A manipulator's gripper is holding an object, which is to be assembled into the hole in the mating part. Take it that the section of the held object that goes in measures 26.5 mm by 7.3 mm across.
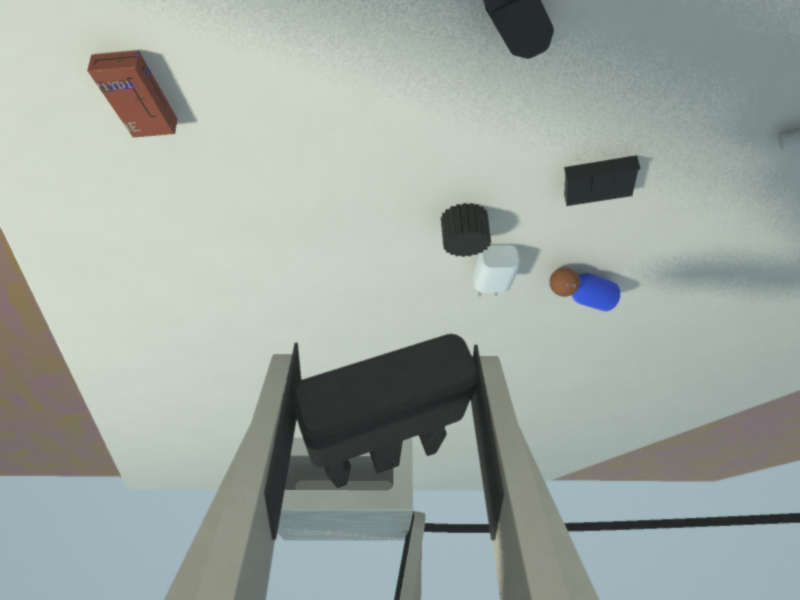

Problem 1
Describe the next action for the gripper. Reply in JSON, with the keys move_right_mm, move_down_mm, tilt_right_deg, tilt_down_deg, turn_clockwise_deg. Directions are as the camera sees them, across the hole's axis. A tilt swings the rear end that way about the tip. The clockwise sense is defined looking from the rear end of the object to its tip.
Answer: {"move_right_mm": -11.1, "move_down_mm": -0.5, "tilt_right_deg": -1, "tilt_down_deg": -1, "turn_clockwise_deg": 20}
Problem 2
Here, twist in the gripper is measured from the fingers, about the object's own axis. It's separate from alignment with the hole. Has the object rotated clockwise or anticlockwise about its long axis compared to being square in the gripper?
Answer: Anticlockwise
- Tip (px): [382, 455]
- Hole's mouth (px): [338, 472]
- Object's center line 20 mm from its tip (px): [383, 428]
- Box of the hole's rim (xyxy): [280, 455, 393, 490]
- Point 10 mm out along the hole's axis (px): [335, 461]
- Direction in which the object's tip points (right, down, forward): [-0.04, 0.49, 0.87]
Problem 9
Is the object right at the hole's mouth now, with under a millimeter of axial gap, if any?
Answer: No
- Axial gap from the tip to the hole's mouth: 17.4 mm
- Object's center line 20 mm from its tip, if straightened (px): [382, 425]
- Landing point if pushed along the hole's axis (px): [382, 475]
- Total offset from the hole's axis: 11.2 mm
